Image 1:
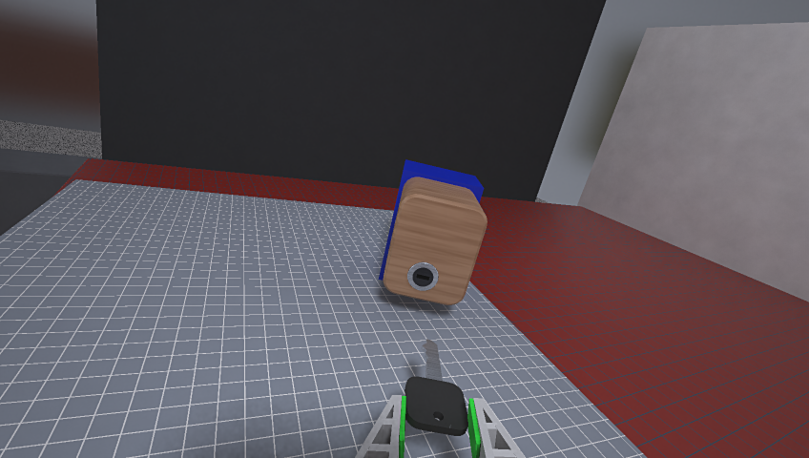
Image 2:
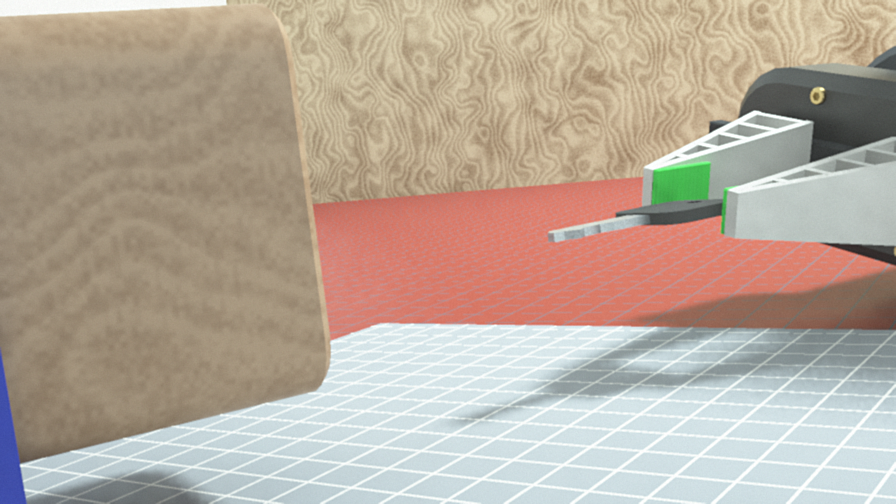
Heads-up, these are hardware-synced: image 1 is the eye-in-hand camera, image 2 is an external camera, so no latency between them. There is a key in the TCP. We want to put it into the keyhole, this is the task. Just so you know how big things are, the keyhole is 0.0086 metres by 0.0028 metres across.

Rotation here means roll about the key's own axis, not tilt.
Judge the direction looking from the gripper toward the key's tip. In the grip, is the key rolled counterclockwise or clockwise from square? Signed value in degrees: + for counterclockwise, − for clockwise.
-13
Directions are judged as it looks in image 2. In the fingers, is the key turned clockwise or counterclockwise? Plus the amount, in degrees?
counterclockwise, 13°
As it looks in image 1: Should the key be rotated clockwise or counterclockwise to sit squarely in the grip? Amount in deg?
counterclockwise, 13°
